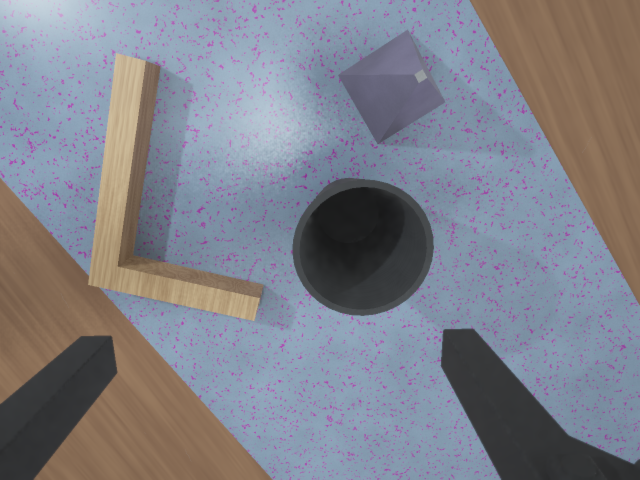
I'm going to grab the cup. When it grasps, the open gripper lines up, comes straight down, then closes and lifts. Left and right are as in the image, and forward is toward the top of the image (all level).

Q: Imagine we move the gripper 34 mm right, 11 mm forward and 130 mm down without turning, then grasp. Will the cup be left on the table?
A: No

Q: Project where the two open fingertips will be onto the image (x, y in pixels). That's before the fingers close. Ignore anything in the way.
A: (277, 216) and (436, 213)

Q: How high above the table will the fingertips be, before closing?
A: 66 mm

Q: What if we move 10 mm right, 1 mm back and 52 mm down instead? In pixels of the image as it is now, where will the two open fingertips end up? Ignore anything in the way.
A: (200, 288) and (429, 284)

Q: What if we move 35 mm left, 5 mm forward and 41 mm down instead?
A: (63, 283) and (312, 279)

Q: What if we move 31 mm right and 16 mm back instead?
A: (233, 406) and (546, 399)

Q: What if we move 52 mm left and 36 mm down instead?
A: (9, 303) and (264, 298)
